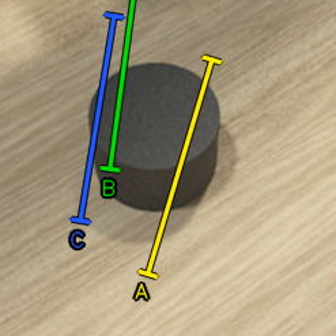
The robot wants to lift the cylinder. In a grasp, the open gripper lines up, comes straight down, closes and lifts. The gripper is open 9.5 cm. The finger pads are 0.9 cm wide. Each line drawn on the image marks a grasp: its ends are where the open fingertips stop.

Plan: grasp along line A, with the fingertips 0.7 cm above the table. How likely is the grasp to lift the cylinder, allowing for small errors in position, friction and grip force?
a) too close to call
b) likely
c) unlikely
b
